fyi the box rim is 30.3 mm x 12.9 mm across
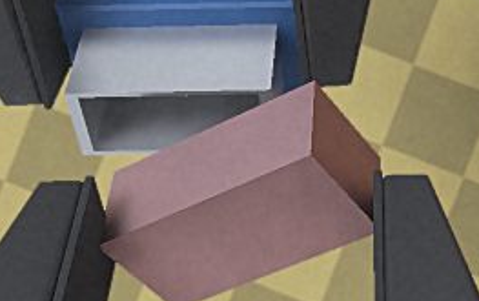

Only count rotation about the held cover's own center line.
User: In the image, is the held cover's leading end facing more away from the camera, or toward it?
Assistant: Away
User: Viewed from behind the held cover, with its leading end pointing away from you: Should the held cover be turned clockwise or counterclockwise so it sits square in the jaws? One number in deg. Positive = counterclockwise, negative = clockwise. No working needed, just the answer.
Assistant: -29.4
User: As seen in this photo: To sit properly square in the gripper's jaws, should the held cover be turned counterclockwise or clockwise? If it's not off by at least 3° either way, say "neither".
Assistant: Clockwise
